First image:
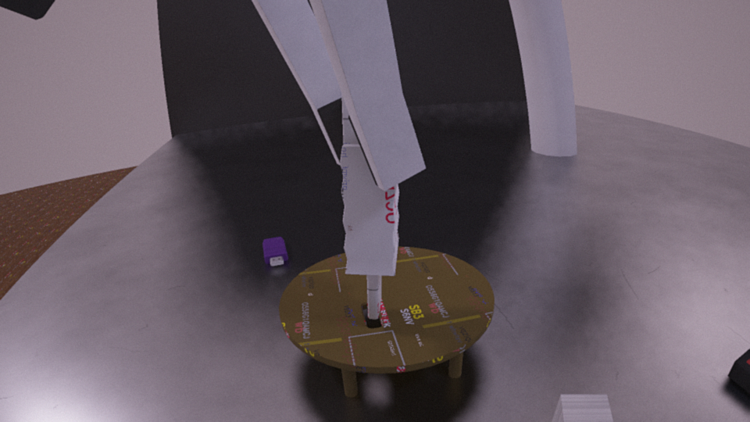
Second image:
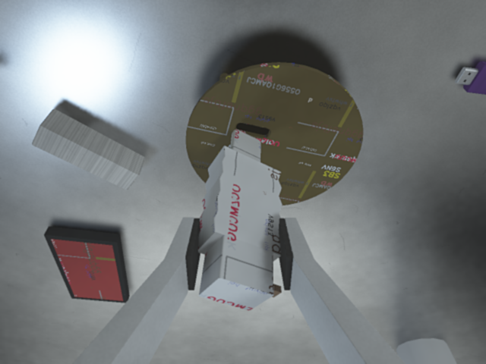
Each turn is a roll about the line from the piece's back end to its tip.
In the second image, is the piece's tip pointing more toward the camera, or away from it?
Away

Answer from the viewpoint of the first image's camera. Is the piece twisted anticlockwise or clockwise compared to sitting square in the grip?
Clockwise
